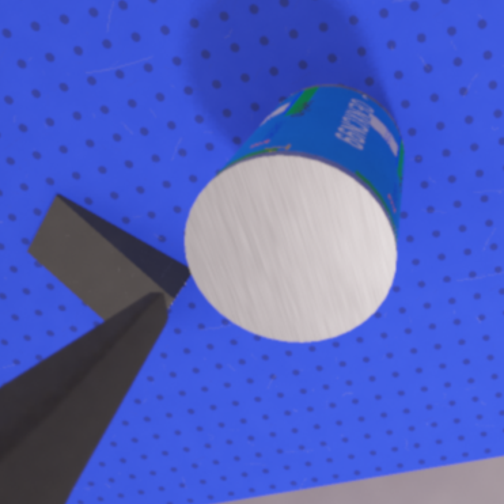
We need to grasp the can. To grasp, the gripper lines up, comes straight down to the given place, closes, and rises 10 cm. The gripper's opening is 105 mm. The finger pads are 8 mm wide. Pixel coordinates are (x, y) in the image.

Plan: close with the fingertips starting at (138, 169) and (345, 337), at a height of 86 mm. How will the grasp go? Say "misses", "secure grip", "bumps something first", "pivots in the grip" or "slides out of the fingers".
slides out of the fingers
